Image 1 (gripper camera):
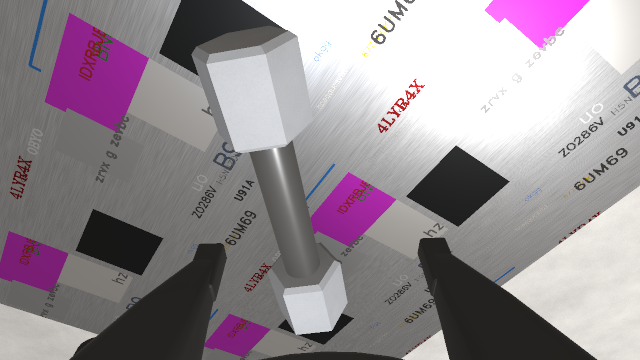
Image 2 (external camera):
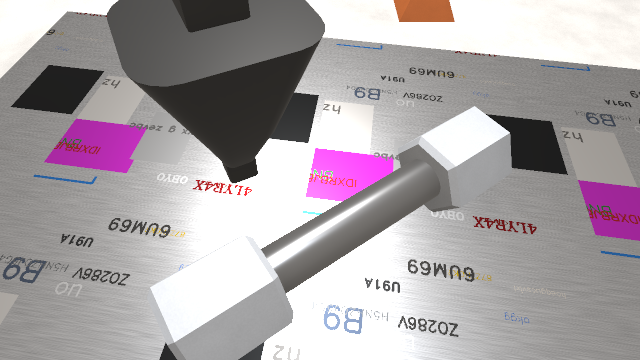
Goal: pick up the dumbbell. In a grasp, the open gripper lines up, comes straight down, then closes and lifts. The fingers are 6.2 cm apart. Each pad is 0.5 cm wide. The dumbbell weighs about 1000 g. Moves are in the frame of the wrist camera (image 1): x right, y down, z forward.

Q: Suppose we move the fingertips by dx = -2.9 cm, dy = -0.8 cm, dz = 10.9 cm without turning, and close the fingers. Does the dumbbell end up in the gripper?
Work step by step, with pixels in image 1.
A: Open fingertips: [223, 203] and [325, 201]
Their height above the table: 1.6 cm
Way in: clear.
The fingers overlap it by 1.8 cm from their tips.
Width at the pads: 2.4 cm
Once gripped, the pads press on it about 5° from head-on.
Weight: about 1000 g
Center of mass: [287, 206], 0.2 cm horizontally from the middle of where it's gripped
The pads can hold that.
Answer: Yes.

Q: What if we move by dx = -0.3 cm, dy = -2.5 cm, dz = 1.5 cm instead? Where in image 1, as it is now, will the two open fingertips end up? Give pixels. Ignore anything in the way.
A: [228, 175] and [398, 170]

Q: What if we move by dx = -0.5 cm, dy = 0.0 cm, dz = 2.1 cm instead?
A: [227, 240] and [391, 236]
